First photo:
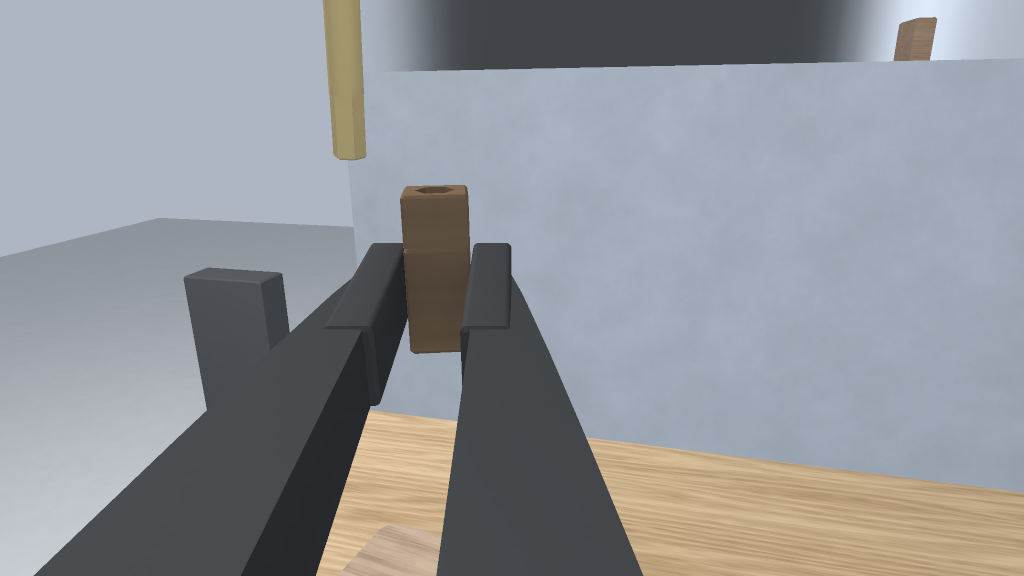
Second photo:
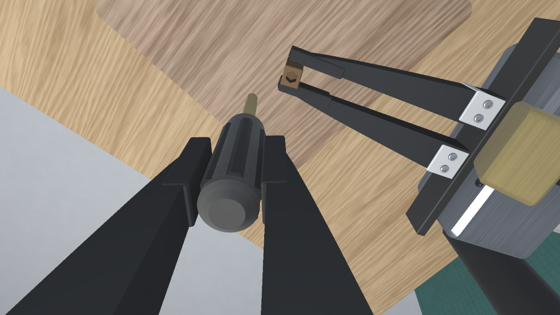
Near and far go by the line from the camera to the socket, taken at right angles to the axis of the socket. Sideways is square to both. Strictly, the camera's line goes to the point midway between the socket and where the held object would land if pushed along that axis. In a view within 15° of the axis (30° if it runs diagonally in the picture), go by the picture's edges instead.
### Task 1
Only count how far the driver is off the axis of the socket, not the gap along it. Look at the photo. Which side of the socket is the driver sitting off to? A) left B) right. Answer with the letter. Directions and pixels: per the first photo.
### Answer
A
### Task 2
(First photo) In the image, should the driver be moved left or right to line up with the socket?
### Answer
Right
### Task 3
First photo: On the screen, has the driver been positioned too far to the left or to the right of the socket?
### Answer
It has been positioned too far to the left.
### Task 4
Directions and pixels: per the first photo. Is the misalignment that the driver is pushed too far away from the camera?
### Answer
Yes
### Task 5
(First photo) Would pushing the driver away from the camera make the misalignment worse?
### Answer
Yes
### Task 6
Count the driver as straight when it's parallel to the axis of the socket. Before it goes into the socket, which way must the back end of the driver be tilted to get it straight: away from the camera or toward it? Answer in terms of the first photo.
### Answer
The back end must be tilted 5° away from the camera.
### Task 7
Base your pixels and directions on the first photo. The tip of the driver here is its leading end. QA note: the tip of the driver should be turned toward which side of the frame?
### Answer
Right
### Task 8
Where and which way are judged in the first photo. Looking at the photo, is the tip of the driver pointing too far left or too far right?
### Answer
It's pointing too far left.
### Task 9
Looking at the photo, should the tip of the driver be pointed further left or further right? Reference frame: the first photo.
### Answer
It should be pointed further right.
